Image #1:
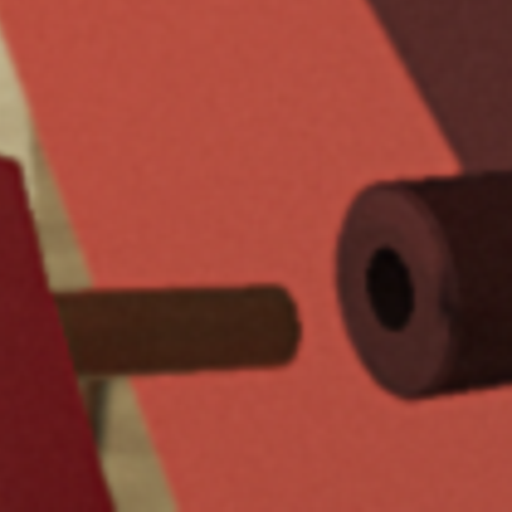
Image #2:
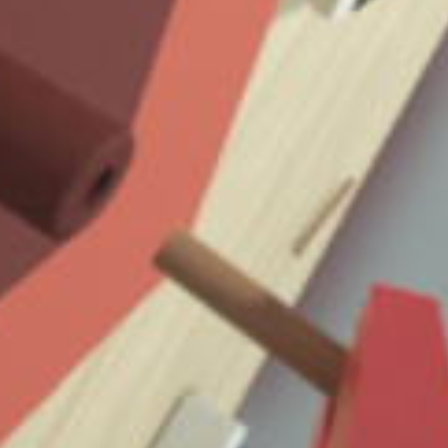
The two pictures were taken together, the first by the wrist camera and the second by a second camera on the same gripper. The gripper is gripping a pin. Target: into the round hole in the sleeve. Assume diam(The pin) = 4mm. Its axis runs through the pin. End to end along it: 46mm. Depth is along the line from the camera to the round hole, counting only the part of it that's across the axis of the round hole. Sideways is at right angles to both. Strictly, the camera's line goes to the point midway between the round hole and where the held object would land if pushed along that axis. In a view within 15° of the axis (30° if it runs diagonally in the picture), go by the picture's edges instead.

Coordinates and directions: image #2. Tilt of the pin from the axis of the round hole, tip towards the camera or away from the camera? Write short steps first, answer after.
If it were straight, the pin would be seen about 75° from end-on
It's seen about 80° from end-on
Its tail end leans 80 - 75 = 5° away from the camera, so its tip points towards the camera
Answer: Towards
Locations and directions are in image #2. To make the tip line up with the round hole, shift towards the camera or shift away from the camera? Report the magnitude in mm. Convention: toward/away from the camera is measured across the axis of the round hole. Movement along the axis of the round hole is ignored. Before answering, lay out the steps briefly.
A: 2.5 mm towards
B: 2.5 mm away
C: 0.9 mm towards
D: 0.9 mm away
Image #2: tip at (165, 245), round hole at (98, 187)
Image #1: tip at (277, 325), round hole at (389, 289)
Let g be the gap along the axis, d the offset away from image #2's camera, and s the offset downward in image #2
s ≈ 1.0 mm
In image #2 it looks 7.7 mm out along the axis: 0.95 g + 0.32 d = 7.7
In image #1 it looks 1.1 mm across the axis (down is positive): -0.97 d + 0.23 s = 1.1
Solving: g = 8.4 mm, d = -0.9 mm
Answer: D
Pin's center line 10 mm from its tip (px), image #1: (122, 332)
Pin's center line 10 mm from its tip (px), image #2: (257, 313)
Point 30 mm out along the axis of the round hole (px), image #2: (383, 368)
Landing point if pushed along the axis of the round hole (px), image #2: (89, 196)
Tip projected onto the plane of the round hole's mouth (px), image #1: (401, 310)
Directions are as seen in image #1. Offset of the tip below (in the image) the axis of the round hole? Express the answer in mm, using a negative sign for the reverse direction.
1.1
